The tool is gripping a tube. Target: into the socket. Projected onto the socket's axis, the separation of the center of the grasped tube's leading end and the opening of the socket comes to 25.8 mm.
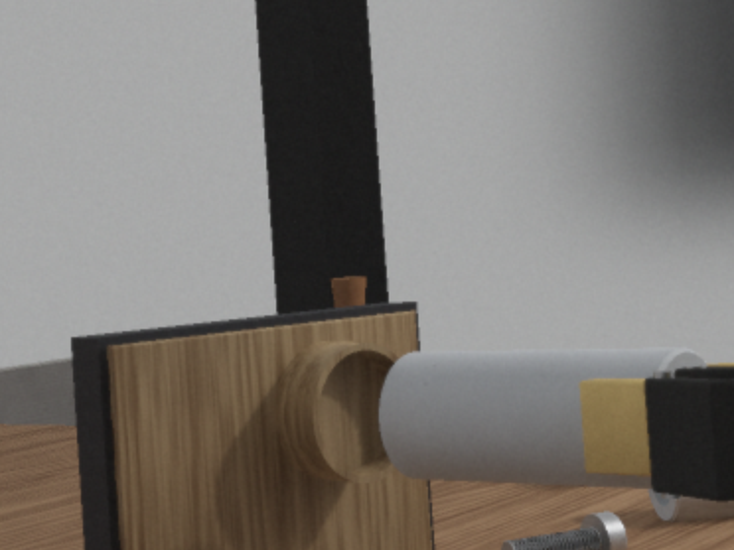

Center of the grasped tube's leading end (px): [418, 415]
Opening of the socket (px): [366, 412]
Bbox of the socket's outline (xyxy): [318, 350, 412, 475]
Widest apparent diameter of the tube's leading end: 127 px
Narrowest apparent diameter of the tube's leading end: 76 px
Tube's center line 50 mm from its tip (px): [560, 417]
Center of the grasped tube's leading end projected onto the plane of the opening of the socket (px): [361, 411]
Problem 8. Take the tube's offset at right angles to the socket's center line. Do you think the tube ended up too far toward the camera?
Yes
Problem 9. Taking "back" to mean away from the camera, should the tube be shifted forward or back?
back
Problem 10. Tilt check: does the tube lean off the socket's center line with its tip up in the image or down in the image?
Down
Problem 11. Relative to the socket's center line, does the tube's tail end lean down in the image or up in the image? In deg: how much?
Up, 2°
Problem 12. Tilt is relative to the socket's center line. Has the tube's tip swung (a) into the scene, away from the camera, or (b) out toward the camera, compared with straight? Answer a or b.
b
